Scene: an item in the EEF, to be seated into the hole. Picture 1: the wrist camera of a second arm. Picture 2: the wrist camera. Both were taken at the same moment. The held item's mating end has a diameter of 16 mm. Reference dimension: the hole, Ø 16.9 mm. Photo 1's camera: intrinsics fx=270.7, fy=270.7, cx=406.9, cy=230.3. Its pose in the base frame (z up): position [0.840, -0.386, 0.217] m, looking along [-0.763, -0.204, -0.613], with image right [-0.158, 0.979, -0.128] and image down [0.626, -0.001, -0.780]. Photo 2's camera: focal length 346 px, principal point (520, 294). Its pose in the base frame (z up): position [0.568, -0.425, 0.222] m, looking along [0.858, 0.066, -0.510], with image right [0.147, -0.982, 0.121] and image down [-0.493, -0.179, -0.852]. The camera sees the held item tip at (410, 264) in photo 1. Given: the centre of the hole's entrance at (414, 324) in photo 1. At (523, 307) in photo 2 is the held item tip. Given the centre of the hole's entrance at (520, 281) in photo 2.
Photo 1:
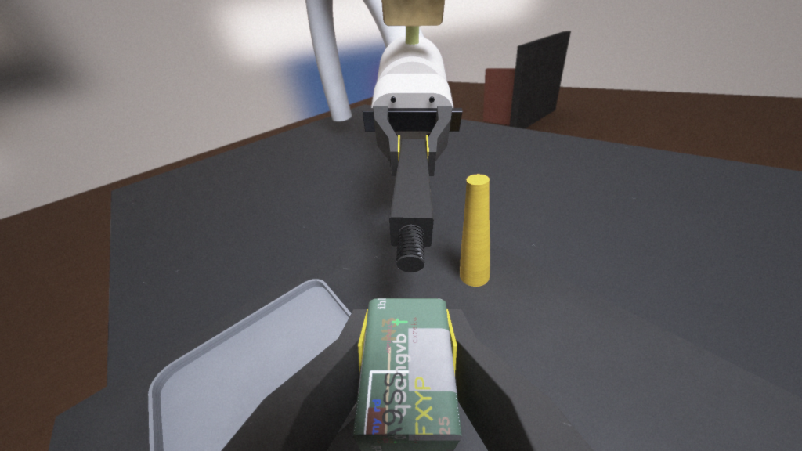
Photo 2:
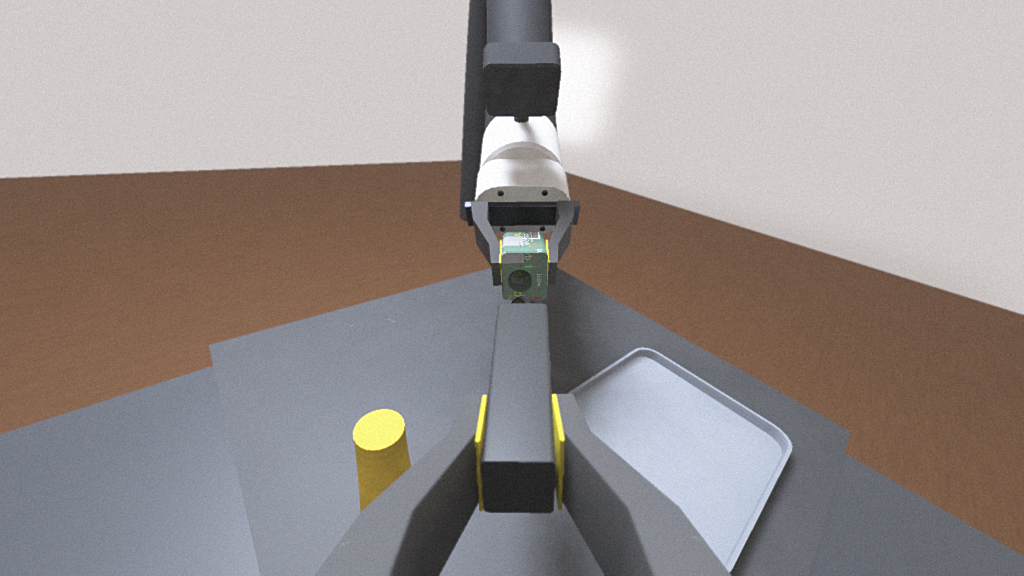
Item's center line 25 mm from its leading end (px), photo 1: (411, 231)
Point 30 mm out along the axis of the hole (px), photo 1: (413, 271)
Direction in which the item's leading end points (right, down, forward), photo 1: [-0.03, 0.73, -0.69]
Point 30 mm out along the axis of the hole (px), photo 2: (520, 301)
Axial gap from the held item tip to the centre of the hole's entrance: 35.3 mm
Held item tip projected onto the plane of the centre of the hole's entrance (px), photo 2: (522, 282)
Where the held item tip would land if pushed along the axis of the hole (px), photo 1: (411, 325)
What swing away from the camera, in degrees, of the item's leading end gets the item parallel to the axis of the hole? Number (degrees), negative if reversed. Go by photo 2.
-4
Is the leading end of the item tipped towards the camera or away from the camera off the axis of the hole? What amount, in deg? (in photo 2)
4° away
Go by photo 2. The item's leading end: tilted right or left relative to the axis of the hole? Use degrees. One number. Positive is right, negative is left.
2
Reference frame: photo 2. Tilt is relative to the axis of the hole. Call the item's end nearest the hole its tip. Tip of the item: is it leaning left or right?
Right.
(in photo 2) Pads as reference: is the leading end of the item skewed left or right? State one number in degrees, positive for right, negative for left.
2
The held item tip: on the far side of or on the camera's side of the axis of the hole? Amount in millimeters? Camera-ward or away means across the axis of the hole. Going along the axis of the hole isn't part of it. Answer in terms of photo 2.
1.0 mm to the far side
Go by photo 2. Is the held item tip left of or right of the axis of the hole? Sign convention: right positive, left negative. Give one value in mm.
1.4
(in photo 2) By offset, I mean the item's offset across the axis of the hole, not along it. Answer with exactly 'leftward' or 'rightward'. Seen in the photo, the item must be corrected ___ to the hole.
leftward
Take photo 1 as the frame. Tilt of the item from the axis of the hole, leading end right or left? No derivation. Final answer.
Left
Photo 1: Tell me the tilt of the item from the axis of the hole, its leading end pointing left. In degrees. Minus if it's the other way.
2
